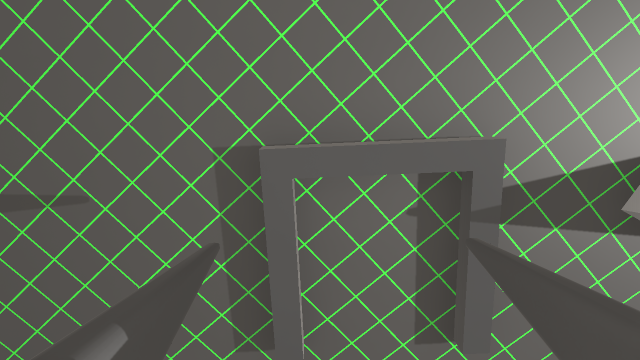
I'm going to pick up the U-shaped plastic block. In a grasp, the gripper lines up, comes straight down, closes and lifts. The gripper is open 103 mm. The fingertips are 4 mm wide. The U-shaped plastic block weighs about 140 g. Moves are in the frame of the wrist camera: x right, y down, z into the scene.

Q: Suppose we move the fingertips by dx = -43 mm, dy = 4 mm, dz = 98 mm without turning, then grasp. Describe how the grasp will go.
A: It's held firmly, and lifts cleanly.

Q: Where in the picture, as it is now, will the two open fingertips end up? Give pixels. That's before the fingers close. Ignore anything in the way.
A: (200, 224) and (345, 221)
